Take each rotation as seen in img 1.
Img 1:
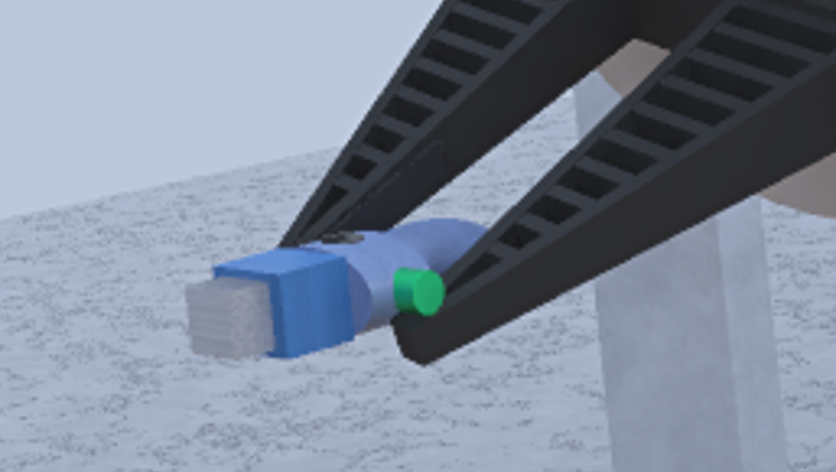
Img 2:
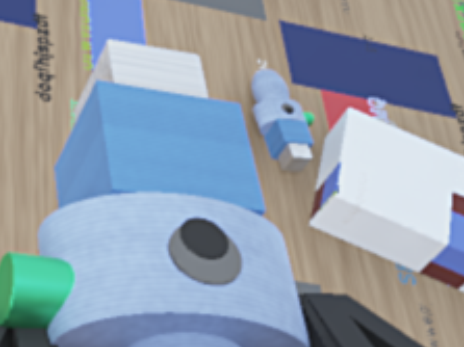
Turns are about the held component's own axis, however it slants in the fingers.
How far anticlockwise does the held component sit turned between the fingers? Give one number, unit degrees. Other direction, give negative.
+13.5
